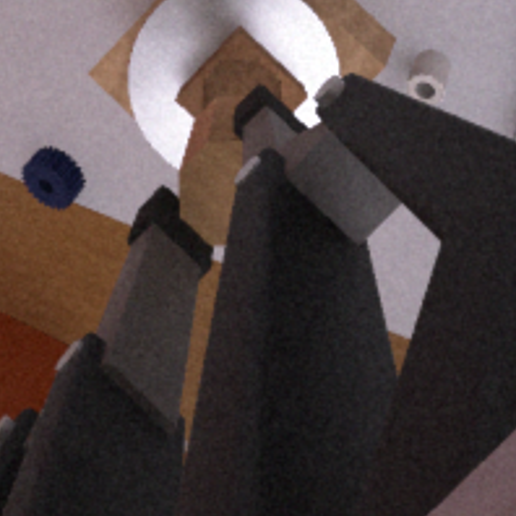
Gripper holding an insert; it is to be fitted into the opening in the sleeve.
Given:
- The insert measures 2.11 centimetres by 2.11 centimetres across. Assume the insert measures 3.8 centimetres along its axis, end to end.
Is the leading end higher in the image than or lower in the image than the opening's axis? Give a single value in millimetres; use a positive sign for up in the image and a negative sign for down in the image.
-0.3
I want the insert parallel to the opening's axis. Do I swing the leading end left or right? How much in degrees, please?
0°
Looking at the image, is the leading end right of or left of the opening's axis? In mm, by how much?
0.9 mm left
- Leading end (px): x=235, y=137
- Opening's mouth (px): x=241, y=99
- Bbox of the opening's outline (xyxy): [201, 59, 281, 138]
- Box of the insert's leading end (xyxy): [193, 95, 278, 179]
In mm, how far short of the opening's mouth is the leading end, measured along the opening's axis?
Unclear from nearly end-on: about 20 to 42 mm. A side view would settle it.
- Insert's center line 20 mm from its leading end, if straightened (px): x=233, y=164
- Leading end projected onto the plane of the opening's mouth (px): x=238, y=100
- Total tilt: 0°
